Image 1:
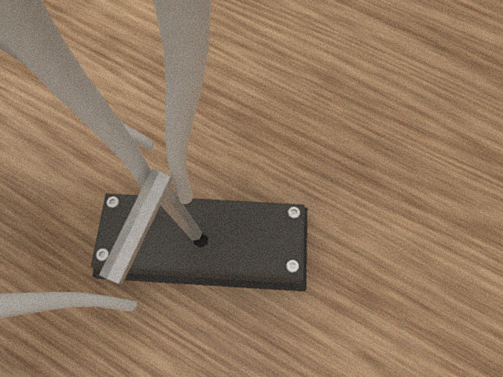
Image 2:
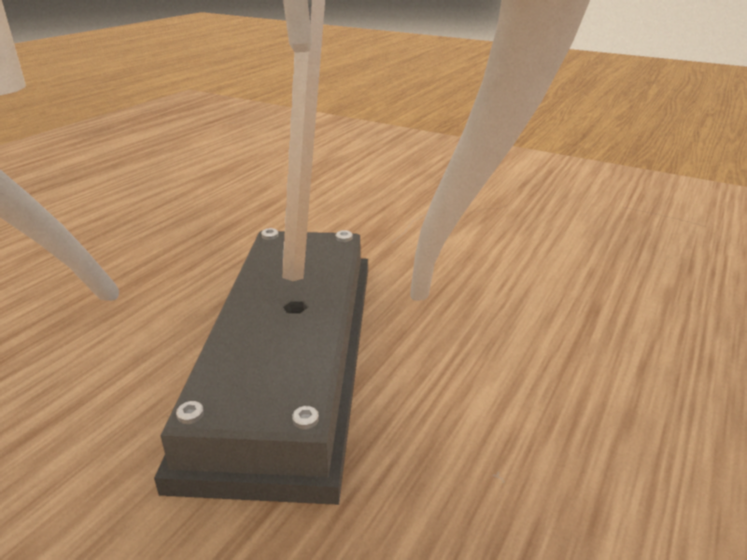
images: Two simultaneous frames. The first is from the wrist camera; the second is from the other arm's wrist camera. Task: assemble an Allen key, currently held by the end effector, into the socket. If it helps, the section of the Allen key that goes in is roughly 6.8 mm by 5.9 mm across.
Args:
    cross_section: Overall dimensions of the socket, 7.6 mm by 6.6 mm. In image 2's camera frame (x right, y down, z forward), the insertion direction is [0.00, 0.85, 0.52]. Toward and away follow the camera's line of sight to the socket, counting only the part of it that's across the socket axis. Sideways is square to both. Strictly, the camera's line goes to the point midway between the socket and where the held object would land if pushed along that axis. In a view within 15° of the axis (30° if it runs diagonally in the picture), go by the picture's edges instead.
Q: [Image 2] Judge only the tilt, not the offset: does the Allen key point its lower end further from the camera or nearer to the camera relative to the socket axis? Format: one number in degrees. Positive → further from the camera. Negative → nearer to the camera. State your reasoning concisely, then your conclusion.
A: If it were straight, the Allen key would be seen about 59° from end-on
It's seen about 58° from end-on
Its top leans 59 - 58 = 1° nearer to the camera, so its lower end points further from the camera
Answer: 1
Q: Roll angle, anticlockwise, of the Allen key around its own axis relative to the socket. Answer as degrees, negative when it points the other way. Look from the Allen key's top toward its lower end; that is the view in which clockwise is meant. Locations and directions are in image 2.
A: -19
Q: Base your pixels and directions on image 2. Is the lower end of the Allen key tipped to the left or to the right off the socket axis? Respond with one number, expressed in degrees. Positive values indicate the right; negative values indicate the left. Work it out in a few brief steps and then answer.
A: Lower end at (292,276)
50 mm back along its center line: (304,101)
If it were straight, that would be at (279,99)
The difference has a component of 25.1 px to the right
At about 4.15 px/mm, that's 25.1 / 4.15 = 6.0 mm
Its top leans asin(6.0 / 50) = 7° that way, so its lower end points to the left
Answer: -7
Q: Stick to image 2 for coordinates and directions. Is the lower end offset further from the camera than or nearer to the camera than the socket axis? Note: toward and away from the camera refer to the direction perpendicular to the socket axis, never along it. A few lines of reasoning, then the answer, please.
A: Image 2: lower end at (292,276), socket at (295,306)
Image 1: lower end at (195,233), socket at (200,240)
Let g be the gap along the axis, d the offset away from image 2's camera, and s the offset to the right in image 2
s ≈ 0.0 mm
In image 2 it looks 8.8 mm out along the axis: 0.83 g + 0.55 d = 8.8
In image 1 it looks -1.3 mm across the axis (right is positive): 0.97 d - 0.25 s = -1.3
Solving: g = 11.5 mm, d = -1.3 mm
Answer: nearer
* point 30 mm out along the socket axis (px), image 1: (193,220)
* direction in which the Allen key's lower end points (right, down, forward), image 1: [0.01, 0.27, 0.96]
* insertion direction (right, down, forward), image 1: [0.00, 0.38, 0.92]
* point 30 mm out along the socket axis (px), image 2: (288,215)
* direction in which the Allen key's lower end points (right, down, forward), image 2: [-0.13, 0.84, 0.52]
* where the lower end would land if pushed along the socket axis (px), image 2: (295,309)
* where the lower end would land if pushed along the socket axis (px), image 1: (198,240)
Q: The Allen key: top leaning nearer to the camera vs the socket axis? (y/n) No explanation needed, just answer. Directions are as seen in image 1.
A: yes
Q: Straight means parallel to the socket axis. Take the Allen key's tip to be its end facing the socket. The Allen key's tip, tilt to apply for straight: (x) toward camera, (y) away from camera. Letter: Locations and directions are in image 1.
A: x
